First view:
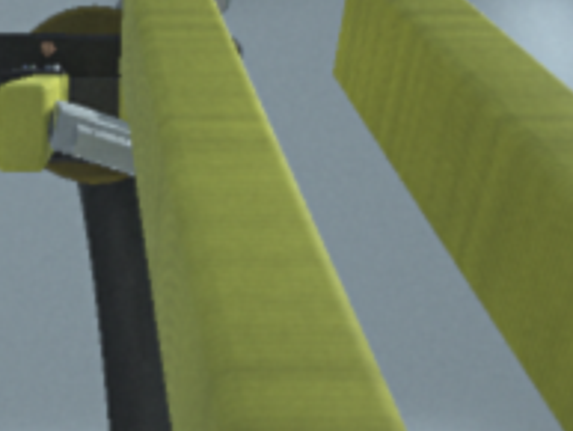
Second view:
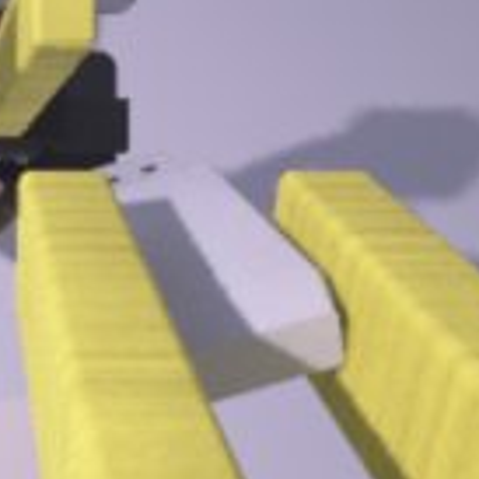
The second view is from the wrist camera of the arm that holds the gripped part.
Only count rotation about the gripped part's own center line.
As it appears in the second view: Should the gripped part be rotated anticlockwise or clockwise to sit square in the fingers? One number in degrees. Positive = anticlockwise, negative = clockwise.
-17
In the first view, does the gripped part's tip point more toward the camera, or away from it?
toward
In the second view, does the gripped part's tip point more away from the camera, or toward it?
away
